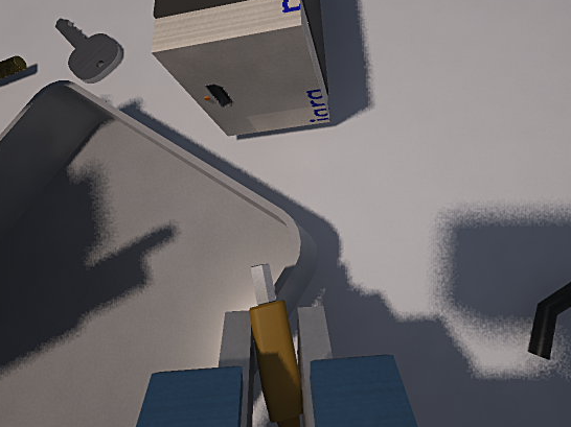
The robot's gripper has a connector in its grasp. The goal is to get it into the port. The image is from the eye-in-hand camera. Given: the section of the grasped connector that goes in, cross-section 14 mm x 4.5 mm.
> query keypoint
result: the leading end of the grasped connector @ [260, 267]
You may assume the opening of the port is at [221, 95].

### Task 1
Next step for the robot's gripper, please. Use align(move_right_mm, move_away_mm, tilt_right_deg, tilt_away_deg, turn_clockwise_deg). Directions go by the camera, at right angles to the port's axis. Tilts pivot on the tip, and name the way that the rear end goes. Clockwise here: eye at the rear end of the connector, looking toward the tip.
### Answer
align(-12.1, 16.4, -10, 0, -16)
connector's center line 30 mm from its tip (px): [284, 397]
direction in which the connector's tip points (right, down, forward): [-0.22, -0.92, 0.33]
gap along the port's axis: 61.0 mm
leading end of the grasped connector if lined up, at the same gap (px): [215, 275]
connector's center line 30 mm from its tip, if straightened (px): [262, 402]
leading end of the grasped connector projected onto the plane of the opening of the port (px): [258, 69]
